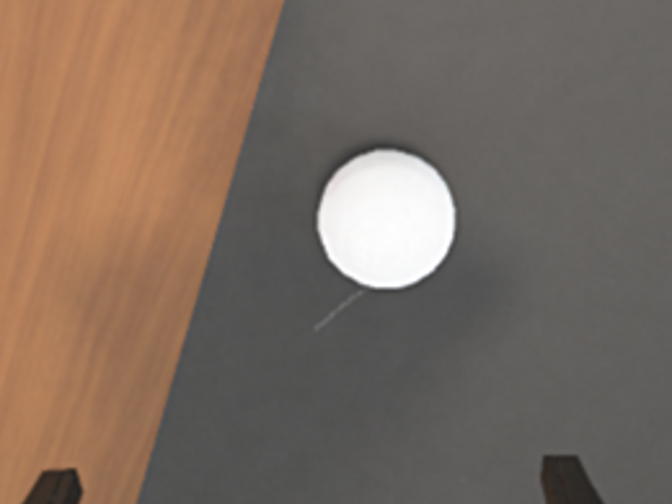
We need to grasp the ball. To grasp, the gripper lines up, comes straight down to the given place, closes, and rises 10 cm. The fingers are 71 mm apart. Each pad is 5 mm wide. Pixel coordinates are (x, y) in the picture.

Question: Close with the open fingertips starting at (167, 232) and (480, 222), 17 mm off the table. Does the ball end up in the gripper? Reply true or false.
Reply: true
